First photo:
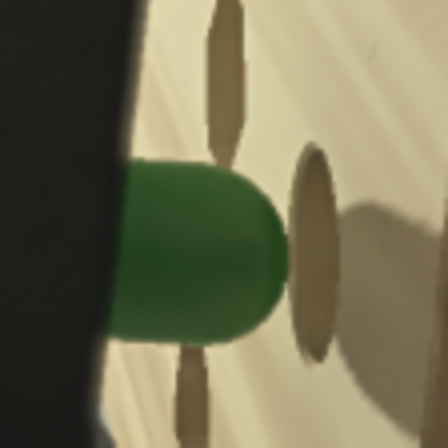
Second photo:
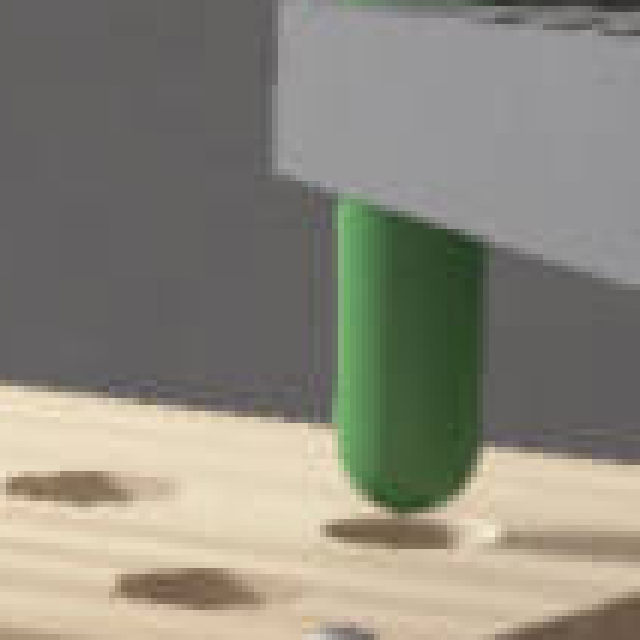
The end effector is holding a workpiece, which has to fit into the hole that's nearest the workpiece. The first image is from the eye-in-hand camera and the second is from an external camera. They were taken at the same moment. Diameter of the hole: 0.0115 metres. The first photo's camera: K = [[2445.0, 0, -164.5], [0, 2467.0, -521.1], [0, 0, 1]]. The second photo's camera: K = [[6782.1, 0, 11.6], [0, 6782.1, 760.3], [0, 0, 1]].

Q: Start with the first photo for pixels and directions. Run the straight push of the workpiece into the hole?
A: Yes. It's lined up and straight, so guide it straight in.

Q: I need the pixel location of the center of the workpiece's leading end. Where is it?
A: [286, 258]

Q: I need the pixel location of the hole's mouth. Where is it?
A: [312, 254]

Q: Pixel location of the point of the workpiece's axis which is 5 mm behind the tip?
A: [198, 253]

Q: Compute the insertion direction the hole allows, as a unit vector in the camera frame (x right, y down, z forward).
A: [1.00, 0.07, 0.04]

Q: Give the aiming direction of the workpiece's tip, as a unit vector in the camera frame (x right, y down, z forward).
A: [1.00, 0.07, 0.03]

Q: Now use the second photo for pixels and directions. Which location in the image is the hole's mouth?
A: [411, 531]

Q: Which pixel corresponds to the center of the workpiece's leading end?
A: [408, 512]

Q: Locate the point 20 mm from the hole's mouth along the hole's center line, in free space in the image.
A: [418, 235]

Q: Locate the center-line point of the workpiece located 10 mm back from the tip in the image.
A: [411, 364]

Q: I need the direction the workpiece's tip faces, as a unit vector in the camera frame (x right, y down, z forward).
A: [0.00, 0.98, 0.22]

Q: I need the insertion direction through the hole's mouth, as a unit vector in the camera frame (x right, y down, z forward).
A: [-0.01, 0.98, 0.22]

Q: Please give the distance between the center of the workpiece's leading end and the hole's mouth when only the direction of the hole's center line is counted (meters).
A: 0.0014

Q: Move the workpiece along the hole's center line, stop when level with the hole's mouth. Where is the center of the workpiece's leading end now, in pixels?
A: [408, 532]

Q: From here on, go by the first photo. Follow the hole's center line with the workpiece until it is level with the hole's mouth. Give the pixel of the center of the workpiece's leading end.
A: [311, 260]
